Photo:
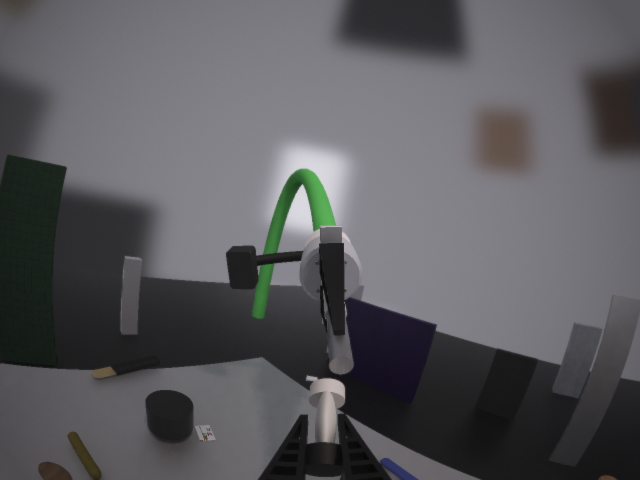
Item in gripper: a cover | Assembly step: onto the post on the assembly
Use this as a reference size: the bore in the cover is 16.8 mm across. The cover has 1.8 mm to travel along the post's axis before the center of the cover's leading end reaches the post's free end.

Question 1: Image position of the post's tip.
(341,365)

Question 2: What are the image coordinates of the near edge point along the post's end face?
(341,356)

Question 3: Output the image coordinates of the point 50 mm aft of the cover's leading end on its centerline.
(324,455)

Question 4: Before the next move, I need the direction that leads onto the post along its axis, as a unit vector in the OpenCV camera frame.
[0.00, -0.27, 0.96]

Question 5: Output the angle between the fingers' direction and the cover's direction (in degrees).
23°

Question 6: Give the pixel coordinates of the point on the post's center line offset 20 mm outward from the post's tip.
(343,387)

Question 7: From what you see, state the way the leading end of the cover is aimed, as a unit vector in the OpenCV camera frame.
[0.06, -0.40, 0.91]

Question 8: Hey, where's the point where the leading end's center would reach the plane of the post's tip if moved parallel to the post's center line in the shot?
(327,386)

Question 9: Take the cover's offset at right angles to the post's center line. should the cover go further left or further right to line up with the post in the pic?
further right

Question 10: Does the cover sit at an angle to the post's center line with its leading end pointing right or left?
Right

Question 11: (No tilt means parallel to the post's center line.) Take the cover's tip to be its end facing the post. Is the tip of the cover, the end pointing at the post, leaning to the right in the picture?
Yes

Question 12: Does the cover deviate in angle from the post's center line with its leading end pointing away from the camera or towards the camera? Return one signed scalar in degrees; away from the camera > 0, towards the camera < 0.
-8

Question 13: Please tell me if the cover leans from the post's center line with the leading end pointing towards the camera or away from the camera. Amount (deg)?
Towards, 8°

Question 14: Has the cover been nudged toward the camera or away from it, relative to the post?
Away from it

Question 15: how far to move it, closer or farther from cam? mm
closer, 18.4 mm
